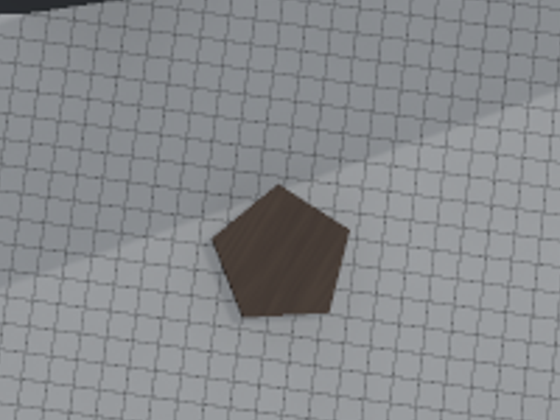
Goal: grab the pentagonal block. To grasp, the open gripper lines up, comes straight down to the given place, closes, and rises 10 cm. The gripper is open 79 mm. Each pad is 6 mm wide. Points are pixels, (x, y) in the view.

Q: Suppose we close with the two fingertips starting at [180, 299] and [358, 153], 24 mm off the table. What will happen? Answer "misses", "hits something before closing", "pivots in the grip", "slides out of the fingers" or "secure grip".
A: misses
